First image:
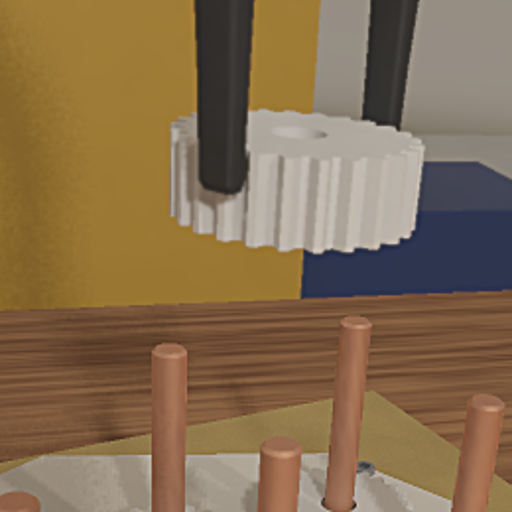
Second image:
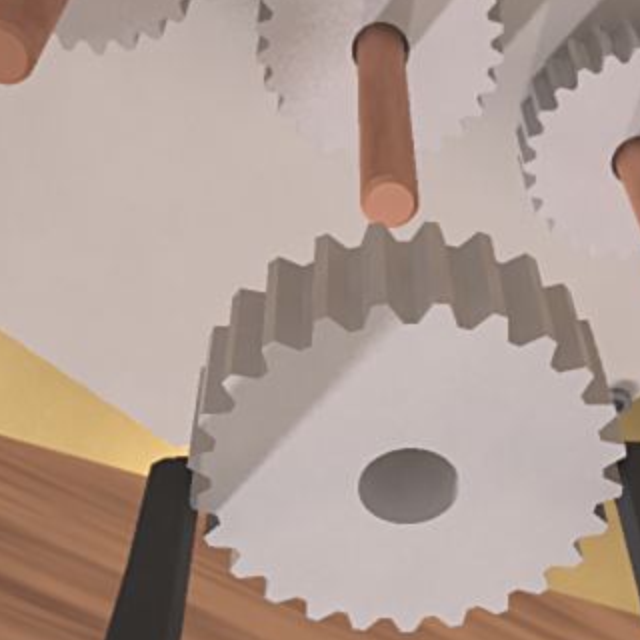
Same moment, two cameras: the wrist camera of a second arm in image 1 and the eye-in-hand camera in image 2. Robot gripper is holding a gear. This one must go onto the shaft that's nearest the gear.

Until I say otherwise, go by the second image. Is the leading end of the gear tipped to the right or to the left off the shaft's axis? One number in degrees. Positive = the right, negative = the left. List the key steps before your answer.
Leading end at [402, 398]
10 mm back along its center line: [407, 463]
If it were straight, that would be at [406, 463]
The difference has a component of 0.8 px to the right
At about 10.73 px/mm, that's 0.8 / 10.73 = 0.1 mm
Its tail end leans asin(0.1 / 10) = 1° that way, so its leading end points to the left
So: -1
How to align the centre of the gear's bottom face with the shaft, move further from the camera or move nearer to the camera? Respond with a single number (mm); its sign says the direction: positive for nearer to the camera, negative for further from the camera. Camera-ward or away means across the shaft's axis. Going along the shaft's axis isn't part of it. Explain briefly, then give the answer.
The second image: leading end at [402, 398], shaft at [390, 204]
The first image: leading end at [292, 216], shaft at [281, 444]
Let g be the gap along the axis, d the offset away from the second image's camera, and s the offset to the right in the second image
s ≈ 0.1 mm
In the second image it looks 18.9 mm out along the axis: 0.47 g + 0.88 d = 18.9
In the first image it looks 37.1 mm out along the axis: 0.89 g - 0.24 d + 0.39 s = 37.1
Solving: g = 41.5 mm, d = -0.7 mm
So: -0.7
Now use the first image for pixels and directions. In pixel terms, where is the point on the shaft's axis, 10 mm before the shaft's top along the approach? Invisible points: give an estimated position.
[284, 393]
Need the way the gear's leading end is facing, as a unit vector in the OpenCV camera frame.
[-0.08, 0.89, 0.45]
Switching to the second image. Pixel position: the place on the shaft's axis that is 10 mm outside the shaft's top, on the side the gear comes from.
[392, 244]
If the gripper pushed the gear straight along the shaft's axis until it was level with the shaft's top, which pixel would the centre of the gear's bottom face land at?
[390, 198]
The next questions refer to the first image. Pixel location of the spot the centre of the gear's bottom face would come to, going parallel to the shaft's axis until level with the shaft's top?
[277, 442]
